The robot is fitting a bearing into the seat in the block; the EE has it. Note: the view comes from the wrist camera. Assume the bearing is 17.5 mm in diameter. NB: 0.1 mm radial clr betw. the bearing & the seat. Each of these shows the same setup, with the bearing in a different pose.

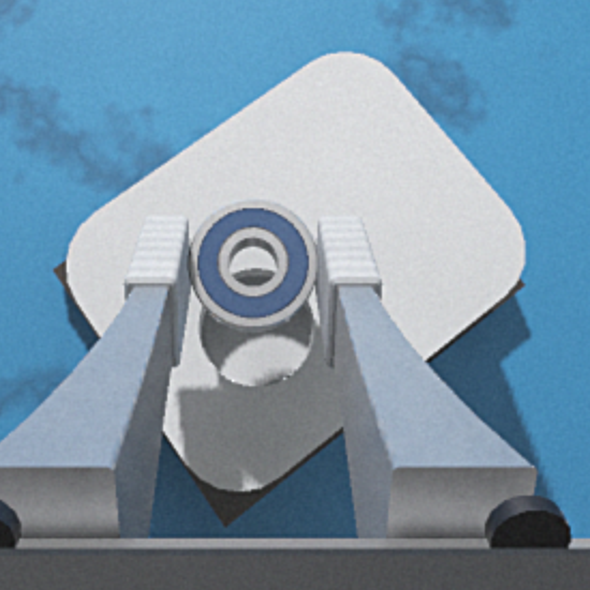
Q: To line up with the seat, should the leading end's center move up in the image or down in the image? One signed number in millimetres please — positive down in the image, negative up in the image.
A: +7
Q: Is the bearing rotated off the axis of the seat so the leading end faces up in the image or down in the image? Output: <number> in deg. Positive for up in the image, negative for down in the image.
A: 0

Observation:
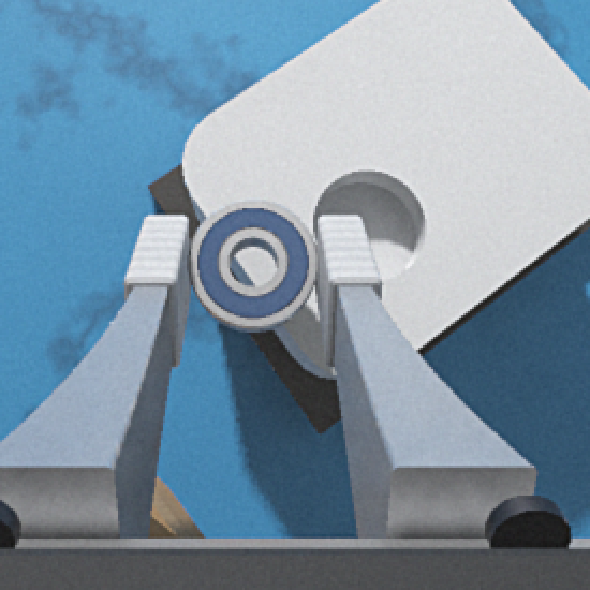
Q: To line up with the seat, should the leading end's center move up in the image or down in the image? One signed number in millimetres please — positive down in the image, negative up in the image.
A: -8
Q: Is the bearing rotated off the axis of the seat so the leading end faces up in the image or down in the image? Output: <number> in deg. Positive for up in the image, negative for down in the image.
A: 0

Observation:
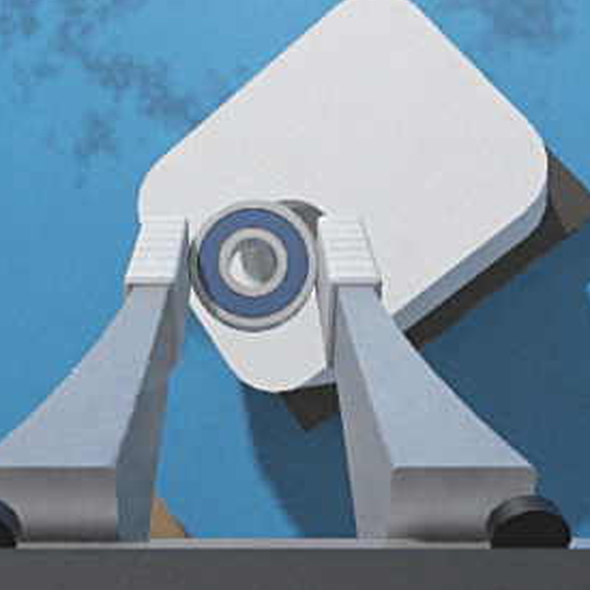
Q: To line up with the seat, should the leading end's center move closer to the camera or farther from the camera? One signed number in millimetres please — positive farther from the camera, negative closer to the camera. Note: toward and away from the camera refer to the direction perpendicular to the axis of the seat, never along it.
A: +3
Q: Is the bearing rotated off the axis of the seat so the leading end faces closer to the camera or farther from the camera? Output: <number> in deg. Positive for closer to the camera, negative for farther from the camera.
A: -19

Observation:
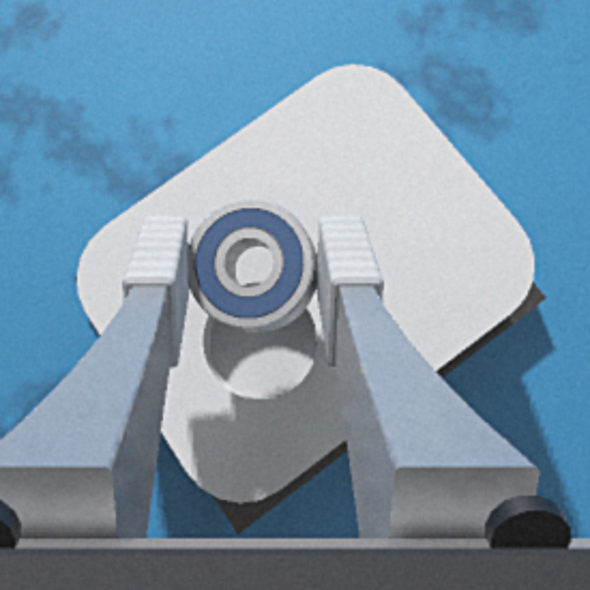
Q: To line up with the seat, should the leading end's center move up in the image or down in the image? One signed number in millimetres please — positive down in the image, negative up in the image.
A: +9
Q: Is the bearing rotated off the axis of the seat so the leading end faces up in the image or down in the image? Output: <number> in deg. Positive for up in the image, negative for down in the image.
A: 0

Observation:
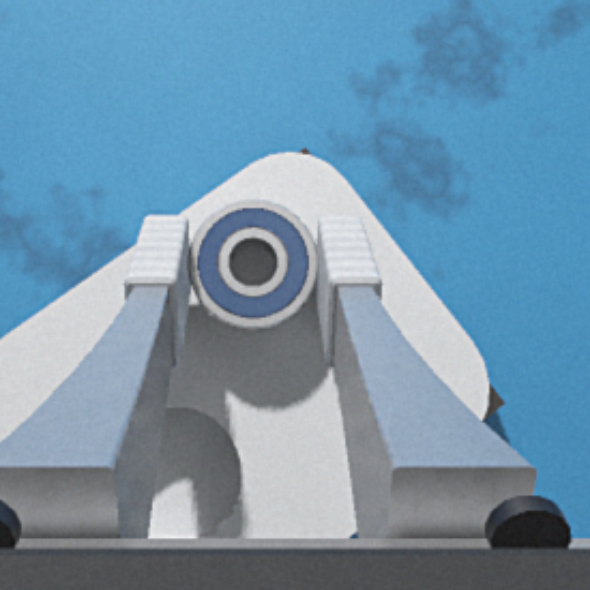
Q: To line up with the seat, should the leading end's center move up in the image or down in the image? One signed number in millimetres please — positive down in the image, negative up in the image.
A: +28
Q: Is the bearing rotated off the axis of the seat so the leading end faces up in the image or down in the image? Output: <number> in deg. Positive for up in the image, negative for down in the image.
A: 0

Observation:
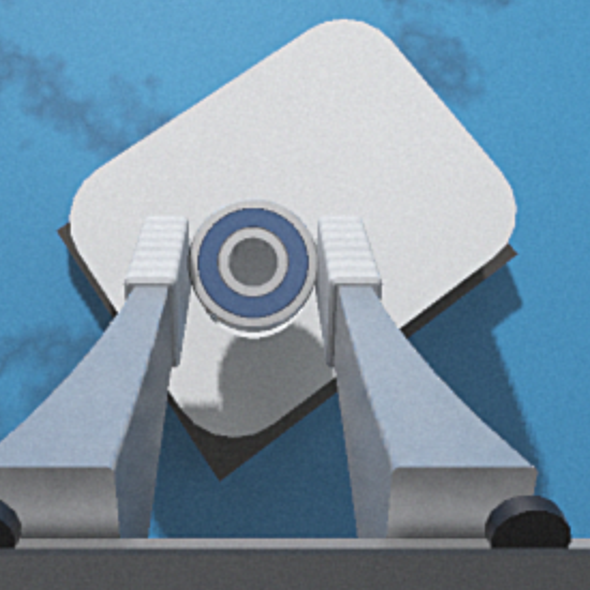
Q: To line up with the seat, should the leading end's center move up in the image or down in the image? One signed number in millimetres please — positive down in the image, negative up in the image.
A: 0
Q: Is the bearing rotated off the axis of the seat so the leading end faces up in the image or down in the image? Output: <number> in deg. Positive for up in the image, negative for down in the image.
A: 0

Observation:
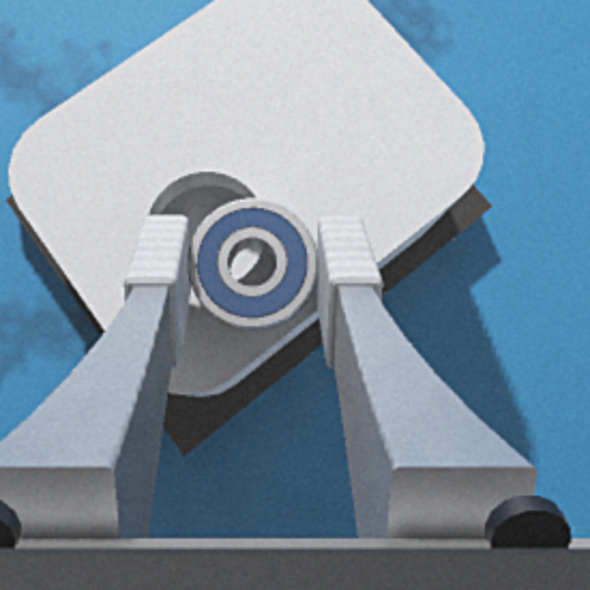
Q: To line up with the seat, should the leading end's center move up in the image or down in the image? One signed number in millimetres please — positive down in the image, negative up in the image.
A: -6
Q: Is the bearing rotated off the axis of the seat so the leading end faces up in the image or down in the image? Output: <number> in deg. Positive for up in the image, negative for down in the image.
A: +1

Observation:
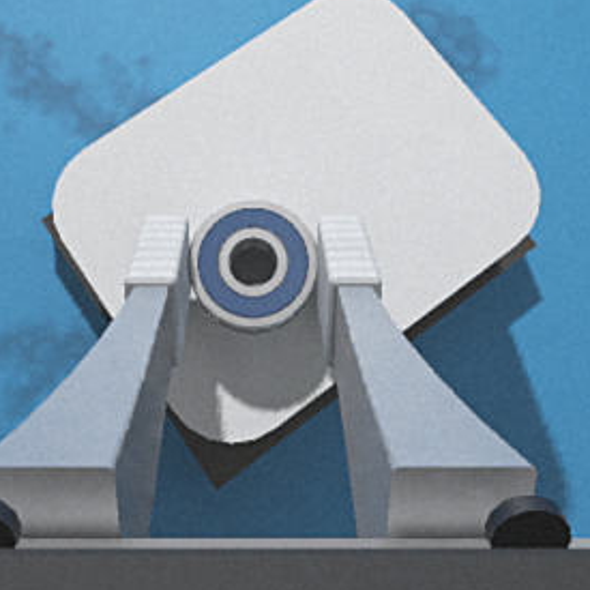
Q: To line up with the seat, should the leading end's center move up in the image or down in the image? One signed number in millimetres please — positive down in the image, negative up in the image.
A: 0
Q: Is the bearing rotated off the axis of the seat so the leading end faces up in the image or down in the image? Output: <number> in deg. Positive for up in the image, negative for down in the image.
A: 0
